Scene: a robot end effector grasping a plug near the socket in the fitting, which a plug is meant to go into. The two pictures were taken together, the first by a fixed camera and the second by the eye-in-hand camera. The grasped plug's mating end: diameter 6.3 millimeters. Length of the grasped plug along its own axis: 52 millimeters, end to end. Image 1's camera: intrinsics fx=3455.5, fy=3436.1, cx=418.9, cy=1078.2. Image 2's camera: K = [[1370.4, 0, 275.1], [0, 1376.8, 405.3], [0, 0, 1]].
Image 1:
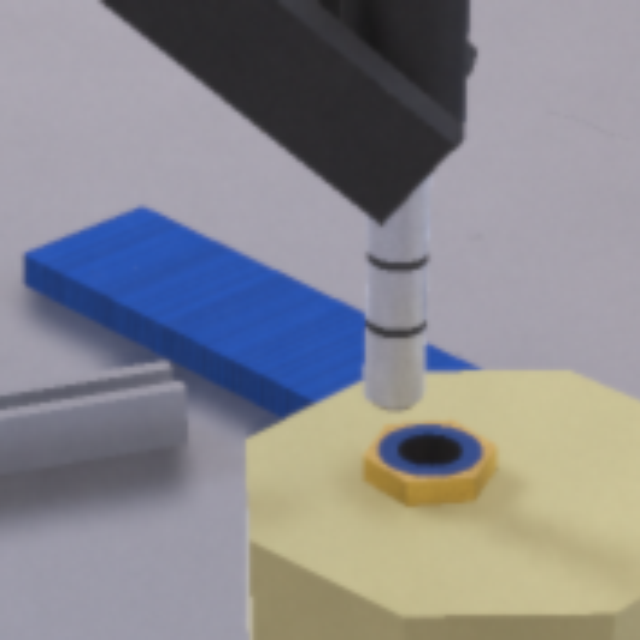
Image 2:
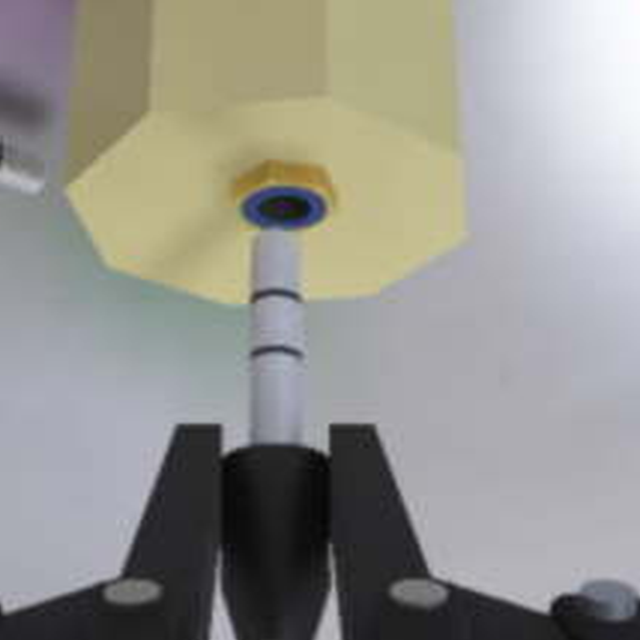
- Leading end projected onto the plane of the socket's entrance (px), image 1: (392, 453)
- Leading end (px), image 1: (393, 401)
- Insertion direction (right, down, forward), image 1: [-0.02, 0.77, 0.64]
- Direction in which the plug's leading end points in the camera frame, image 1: [-0.03, 0.77, 0.64]
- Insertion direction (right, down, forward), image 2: [0.00, -0.92, 0.38]

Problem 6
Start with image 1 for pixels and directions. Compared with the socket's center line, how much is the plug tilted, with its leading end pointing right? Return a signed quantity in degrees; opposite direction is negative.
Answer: -1
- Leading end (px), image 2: (275, 235)

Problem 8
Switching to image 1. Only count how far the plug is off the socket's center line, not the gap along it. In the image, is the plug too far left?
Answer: Yes
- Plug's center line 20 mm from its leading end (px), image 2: (275, 382)

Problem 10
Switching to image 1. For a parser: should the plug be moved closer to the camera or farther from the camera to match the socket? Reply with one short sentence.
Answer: It should be moved farther from the camera.

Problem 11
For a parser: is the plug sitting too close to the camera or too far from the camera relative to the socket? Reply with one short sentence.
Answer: It is too close to the camera.
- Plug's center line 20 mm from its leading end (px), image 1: (398, 226)
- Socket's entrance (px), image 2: (284, 208)
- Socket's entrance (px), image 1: (430, 450)
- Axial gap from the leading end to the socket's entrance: 0.62 cm
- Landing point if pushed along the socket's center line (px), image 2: (275, 192)
